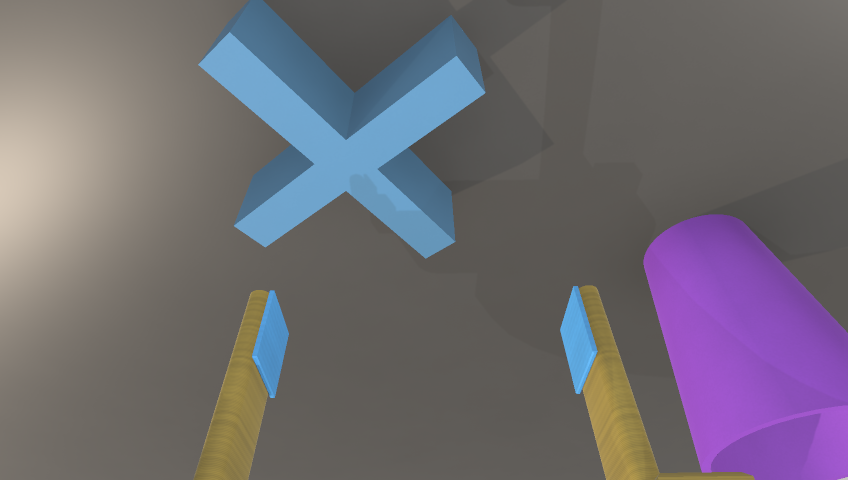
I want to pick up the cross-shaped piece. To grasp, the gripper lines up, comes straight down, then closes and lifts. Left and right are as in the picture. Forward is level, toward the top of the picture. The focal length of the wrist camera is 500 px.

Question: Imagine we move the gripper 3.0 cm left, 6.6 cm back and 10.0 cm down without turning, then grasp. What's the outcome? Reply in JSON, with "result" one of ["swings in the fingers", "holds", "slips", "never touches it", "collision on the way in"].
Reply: {"result": "collision on the way in"}

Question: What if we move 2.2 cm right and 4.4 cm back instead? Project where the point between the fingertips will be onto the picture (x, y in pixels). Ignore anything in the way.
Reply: [495, 399]

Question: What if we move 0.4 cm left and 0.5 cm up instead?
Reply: [406, 328]

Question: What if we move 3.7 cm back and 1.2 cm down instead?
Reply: [423, 352]

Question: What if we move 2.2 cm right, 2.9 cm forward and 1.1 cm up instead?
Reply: [539, 258]

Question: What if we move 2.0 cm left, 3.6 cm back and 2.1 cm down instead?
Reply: [362, 329]

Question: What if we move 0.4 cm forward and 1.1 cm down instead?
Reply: [423, 264]

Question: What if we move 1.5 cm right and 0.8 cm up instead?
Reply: [490, 336]
